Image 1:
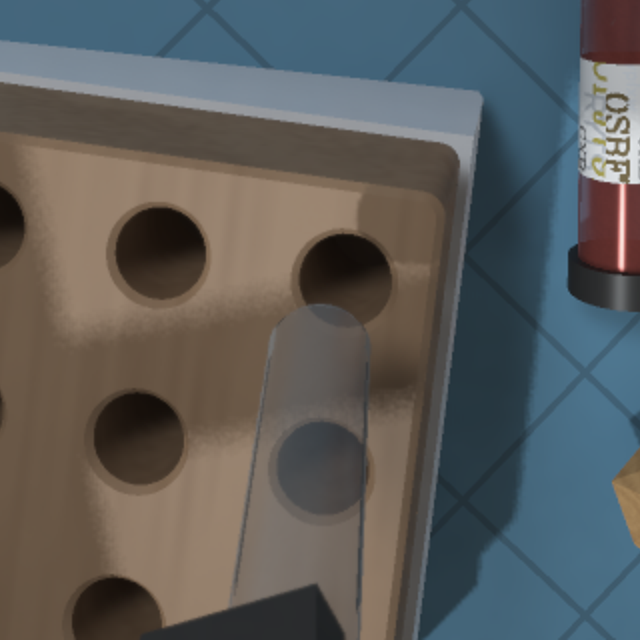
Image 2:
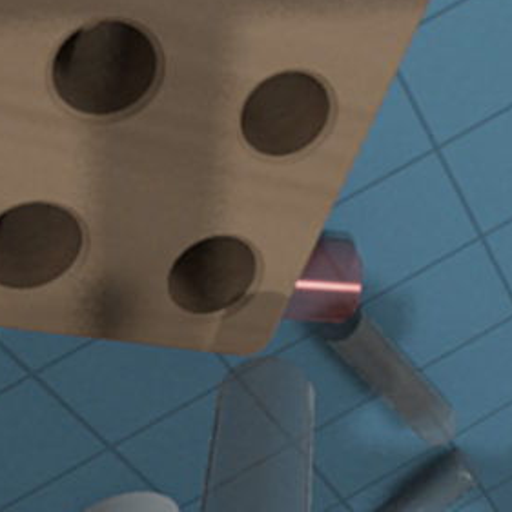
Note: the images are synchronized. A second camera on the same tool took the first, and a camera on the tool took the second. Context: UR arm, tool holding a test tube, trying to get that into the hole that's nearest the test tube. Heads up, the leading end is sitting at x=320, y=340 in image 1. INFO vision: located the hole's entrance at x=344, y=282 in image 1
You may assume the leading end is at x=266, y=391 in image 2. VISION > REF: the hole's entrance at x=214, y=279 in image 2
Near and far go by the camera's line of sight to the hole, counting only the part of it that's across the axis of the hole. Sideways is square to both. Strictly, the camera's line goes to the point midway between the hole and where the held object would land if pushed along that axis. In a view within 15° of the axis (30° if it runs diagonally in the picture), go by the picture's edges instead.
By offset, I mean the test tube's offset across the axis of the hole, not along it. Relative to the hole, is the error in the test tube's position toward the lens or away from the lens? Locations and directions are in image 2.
Away from the lens
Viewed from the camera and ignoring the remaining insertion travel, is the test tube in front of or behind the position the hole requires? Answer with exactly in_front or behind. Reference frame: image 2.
behind
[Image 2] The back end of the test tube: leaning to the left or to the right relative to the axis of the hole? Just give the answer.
Left
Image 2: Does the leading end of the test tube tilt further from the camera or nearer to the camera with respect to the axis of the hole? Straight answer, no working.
Further
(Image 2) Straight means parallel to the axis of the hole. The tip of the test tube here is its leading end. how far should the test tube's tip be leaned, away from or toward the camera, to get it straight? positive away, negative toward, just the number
-8°
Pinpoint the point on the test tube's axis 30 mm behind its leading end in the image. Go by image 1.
x=298, y=576
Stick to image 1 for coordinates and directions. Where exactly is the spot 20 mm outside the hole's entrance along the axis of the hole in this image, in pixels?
x=316, y=338
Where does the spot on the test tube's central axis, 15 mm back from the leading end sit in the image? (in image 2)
x=257, y=488
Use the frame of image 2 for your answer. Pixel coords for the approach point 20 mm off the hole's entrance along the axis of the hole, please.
x=257, y=372
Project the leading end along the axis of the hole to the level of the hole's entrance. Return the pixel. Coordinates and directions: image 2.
x=217, y=285
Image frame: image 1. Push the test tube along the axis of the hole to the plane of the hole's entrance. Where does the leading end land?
x=351, y=278
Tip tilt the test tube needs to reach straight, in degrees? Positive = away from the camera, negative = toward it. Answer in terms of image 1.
+16°
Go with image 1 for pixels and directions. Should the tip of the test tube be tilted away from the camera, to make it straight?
Yes
